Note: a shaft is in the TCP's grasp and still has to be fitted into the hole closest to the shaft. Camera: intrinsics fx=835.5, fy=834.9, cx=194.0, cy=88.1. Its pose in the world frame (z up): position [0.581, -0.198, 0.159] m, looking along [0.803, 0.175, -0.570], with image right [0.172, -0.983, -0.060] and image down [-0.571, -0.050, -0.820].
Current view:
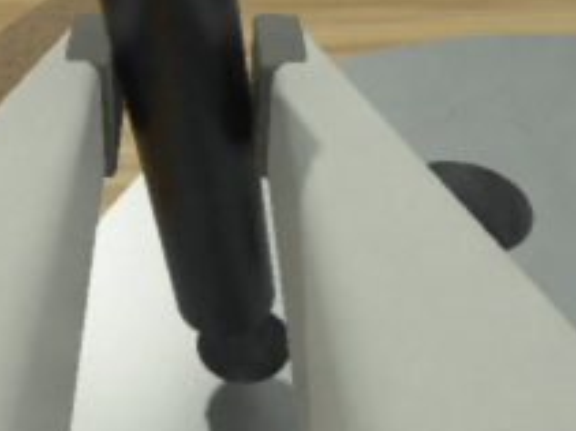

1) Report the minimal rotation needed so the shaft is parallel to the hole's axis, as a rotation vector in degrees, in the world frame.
[4, 6, 0]

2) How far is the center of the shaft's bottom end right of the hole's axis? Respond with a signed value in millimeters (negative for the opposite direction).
-3

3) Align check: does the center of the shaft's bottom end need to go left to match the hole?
No

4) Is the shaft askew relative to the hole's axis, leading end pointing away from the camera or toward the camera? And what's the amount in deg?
Away, 5.2 degrees

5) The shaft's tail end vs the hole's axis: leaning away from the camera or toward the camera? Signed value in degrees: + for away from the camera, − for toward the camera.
-5.2

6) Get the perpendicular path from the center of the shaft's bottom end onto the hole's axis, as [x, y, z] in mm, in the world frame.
[0.9, -2.6, 0.0]

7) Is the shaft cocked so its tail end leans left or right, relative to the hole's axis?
Left

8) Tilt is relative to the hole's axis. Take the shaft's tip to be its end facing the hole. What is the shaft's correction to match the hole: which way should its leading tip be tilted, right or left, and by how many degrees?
Left, 4.5 degrees

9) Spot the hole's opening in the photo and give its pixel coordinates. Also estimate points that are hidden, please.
(244, 342)

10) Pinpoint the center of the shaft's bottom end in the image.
(226, 298)

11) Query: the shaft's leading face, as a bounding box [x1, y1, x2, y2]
[184, 265, 268, 335]

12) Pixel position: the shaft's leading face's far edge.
(224, 265)

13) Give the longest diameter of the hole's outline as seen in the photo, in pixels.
96 px

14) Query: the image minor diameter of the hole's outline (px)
79 px

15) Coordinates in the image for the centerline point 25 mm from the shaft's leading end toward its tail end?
(207, 199)

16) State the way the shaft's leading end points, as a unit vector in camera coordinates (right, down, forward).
[0.14, 0.76, 0.64]

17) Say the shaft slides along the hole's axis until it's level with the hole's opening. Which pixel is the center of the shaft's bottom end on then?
(228, 345)

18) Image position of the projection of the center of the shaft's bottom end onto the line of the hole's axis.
(242, 296)
